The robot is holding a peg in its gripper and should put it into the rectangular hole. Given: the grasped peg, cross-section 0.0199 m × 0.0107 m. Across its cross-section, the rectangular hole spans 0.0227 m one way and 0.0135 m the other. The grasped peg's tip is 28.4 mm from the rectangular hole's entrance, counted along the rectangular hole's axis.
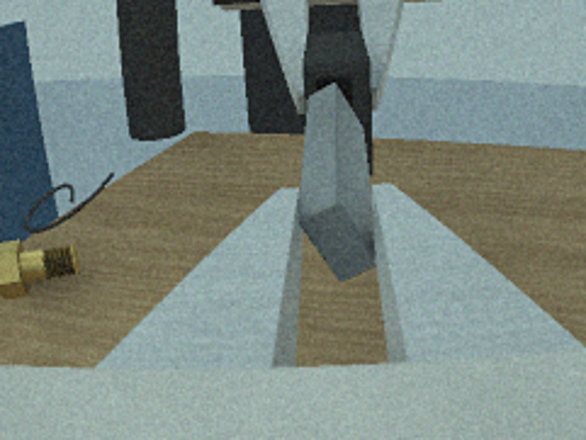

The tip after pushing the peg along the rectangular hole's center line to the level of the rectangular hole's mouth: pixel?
[335, 90]
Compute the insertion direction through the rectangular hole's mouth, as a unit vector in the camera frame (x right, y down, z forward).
[0.00, -0.45, 0.90]
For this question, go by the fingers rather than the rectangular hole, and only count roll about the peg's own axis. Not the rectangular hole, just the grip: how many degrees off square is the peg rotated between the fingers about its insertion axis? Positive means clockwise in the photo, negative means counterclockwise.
-28°
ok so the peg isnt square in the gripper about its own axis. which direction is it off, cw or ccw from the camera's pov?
ccw
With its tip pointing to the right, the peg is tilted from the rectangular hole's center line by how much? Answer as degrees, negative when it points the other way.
0
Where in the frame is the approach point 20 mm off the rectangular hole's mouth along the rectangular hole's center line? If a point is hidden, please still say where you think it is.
[335, 124]
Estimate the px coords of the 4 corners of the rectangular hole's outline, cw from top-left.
[315, 79], [351, 78], [353, 134], [319, 136]
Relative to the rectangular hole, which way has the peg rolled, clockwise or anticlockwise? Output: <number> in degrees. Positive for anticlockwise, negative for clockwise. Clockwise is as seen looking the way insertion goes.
28
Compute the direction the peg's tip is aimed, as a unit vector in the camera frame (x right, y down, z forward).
[0.00, -0.49, 0.87]
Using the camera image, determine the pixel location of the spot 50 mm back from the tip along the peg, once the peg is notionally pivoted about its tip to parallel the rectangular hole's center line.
[338, 170]
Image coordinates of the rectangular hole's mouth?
[335, 107]
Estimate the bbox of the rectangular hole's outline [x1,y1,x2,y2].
[315, 78, 353, 136]
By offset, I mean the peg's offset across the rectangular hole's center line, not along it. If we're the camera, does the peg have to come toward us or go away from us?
away from us
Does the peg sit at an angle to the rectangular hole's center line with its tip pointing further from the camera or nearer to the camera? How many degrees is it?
Nearer, 3°
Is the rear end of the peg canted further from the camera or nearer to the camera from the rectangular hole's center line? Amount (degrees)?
Further, 3°
